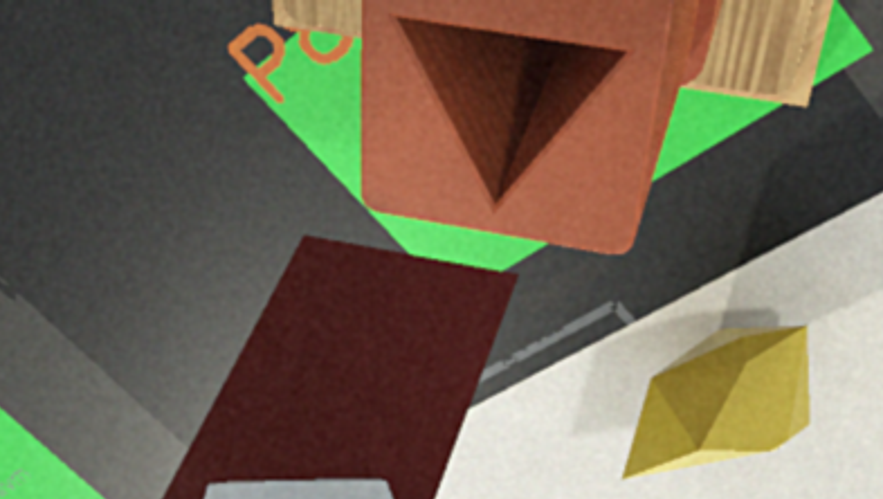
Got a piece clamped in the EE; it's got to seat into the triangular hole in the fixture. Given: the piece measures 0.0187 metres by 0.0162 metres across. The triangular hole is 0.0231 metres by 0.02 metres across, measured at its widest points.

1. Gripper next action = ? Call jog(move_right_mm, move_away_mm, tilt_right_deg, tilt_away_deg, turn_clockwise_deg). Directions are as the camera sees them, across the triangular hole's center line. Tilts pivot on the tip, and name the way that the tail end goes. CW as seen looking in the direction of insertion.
jog(0.3, -0.1, 0, 0, 0)
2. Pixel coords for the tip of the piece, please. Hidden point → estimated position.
[410, 299]
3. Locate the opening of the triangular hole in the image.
[503, 96]
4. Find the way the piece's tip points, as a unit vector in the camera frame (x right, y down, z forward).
[0.31, -0.71, 0.64]
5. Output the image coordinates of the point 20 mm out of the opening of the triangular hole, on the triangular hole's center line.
[453, 210]
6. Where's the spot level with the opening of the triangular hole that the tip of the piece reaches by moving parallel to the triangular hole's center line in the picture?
[500, 95]
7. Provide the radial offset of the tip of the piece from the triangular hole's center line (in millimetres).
0.3
